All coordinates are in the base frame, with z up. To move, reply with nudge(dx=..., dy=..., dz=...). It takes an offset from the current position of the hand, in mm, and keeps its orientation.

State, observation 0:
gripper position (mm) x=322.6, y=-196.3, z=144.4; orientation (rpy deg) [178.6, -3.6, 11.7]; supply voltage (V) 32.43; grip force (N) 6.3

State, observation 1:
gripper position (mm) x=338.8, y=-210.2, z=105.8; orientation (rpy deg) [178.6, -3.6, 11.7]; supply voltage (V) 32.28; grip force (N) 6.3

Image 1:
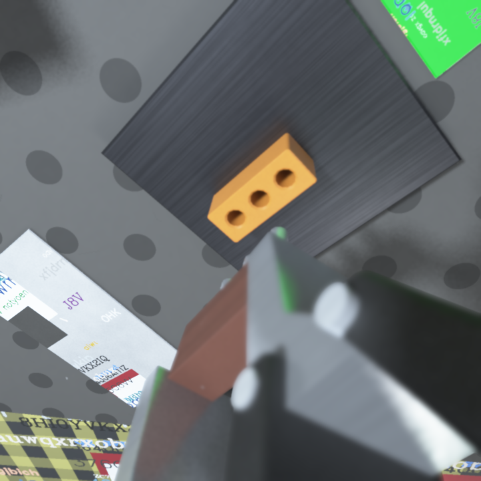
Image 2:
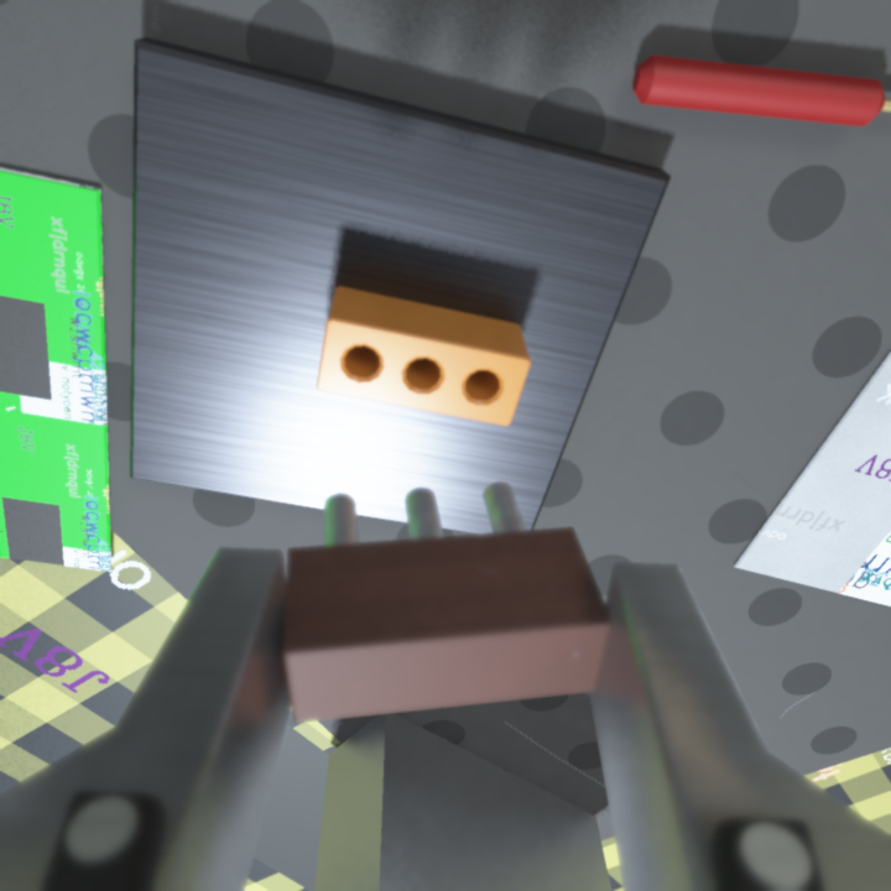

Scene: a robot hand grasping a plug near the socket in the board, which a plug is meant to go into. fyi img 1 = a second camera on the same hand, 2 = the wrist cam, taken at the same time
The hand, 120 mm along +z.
nudge(dx=0.0, dy=0.0, dz=120.0)

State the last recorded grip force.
6.3 N

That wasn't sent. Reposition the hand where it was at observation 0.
nudge(dx=-16.2, dy=13.9, dz=38.6)
